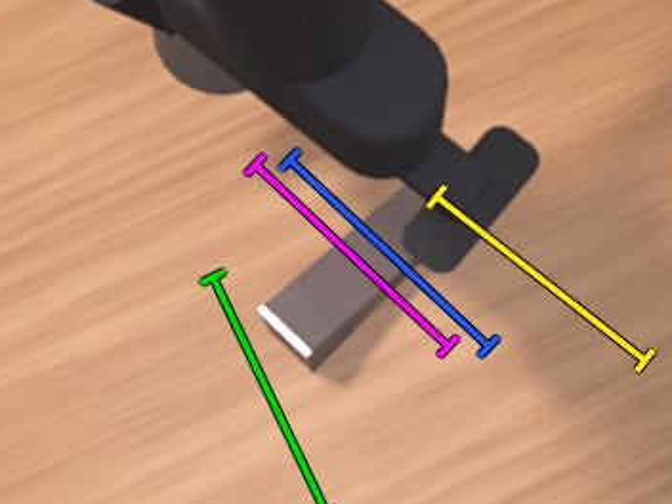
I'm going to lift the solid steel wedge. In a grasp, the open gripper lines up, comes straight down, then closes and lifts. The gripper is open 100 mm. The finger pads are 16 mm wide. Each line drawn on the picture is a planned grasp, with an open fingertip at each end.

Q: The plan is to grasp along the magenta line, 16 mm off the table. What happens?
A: It's held firmly, and lifts cleanly.
